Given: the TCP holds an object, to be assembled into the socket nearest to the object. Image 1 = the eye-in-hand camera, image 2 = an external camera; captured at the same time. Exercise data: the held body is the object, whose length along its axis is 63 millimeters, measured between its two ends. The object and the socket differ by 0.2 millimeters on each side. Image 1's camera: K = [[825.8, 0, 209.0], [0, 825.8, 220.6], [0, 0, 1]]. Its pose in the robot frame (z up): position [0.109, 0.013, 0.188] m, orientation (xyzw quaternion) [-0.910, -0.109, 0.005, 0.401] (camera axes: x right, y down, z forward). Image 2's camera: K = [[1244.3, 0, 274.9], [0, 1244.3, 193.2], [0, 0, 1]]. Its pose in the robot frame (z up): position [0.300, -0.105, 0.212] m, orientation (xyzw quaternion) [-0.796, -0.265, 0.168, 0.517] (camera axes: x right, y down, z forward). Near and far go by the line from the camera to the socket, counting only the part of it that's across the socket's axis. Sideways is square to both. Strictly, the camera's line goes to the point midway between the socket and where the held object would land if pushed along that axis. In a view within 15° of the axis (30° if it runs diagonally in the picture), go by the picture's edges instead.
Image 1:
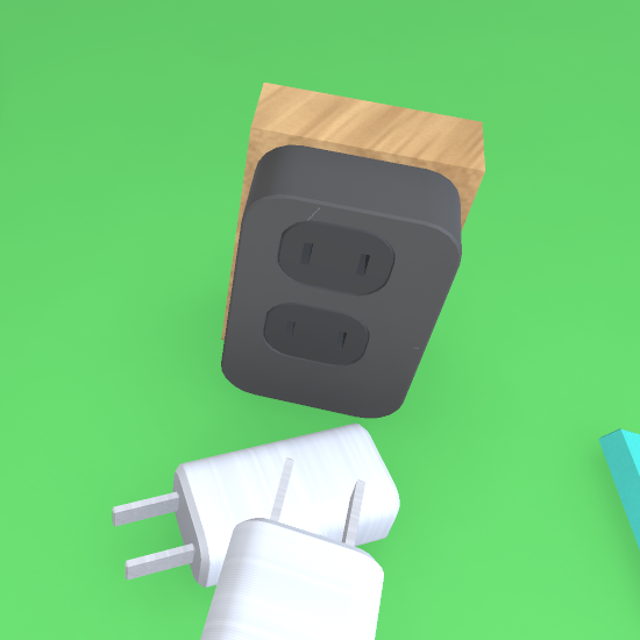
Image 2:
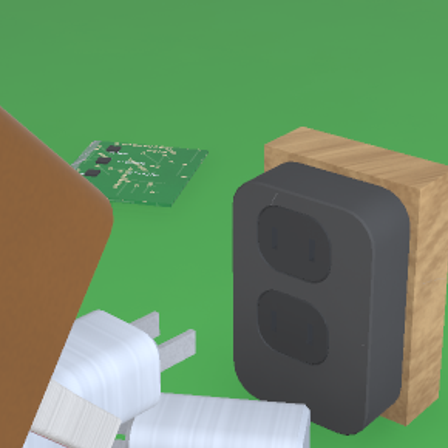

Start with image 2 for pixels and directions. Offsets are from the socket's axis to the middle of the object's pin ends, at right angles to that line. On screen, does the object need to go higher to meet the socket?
Yes
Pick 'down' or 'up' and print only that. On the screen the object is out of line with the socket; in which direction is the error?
down
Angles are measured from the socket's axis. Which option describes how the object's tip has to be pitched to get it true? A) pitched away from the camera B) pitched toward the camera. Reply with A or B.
A
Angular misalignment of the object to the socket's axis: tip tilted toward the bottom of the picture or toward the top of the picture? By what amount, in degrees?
4° down
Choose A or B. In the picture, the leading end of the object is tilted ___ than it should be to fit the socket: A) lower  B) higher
A
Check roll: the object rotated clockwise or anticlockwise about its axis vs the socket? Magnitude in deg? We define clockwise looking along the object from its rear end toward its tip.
0°
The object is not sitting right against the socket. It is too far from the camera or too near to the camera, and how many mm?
Too near to the camera, by 1 mm.
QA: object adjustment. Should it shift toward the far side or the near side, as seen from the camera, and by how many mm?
Far side, 1 mm
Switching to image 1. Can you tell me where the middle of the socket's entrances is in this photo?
[334, 259]
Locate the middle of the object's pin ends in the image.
[322, 477]
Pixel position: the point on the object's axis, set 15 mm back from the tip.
[305, 555]
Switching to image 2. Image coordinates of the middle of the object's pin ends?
[176, 331]
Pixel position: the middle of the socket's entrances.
[293, 244]
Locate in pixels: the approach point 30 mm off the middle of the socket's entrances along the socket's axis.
[225, 285]
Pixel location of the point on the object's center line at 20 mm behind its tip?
[114, 362]
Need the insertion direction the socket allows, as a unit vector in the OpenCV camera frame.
[0.60, -0.32, 0.73]
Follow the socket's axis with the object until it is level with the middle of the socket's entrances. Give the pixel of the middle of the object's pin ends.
[302, 253]
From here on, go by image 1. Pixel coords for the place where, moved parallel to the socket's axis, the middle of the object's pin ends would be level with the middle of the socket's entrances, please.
[347, 267]
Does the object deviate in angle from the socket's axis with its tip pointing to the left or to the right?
right
